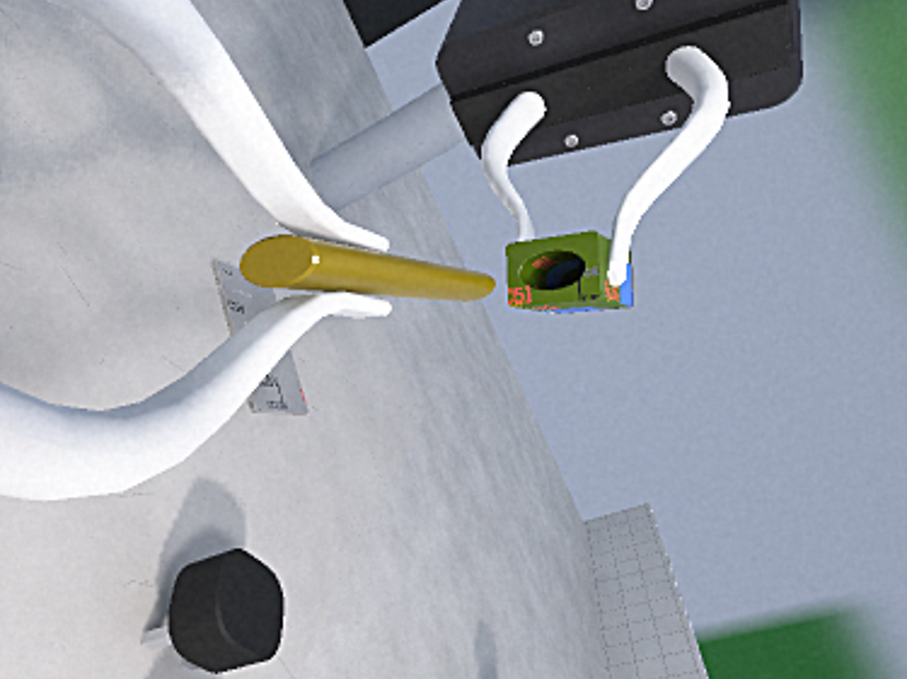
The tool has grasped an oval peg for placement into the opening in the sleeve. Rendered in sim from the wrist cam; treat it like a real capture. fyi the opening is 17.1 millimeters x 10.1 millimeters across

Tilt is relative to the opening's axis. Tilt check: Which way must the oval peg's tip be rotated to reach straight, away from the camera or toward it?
The tip must be rotated 6° toward the camera.

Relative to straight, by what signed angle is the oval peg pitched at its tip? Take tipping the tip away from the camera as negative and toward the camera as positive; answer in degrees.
-6°

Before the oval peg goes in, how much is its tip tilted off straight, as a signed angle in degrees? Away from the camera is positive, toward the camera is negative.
+6°

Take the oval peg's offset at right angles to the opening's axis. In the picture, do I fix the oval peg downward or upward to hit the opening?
Fix it upward in the picture.

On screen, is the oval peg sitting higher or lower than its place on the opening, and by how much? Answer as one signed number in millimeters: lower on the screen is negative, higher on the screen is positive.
-9.2 mm

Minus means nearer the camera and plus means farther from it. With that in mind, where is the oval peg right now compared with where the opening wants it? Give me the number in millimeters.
+18.2 mm

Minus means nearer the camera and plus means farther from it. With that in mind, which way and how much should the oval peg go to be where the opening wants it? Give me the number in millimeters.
-18.2 mm

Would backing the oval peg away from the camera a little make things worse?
Yes
